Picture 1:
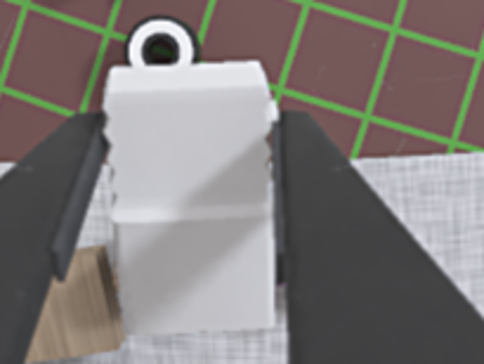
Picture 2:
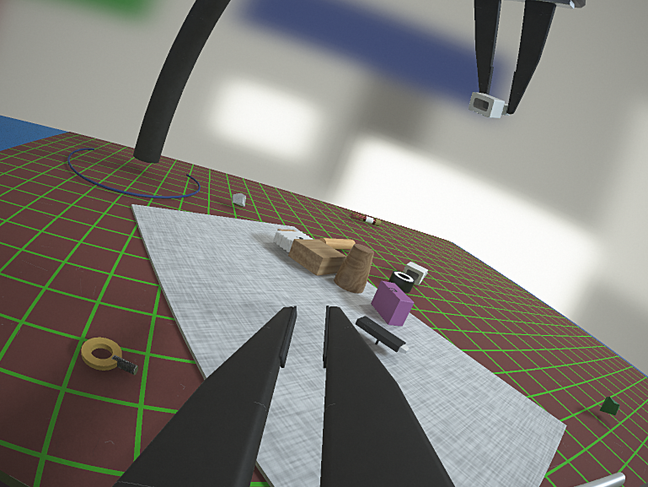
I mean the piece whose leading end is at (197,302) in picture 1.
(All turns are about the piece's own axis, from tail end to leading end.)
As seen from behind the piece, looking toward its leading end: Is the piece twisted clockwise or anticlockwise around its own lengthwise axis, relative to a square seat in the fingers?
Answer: Anticlockwise
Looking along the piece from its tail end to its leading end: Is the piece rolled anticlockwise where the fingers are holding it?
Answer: Yes
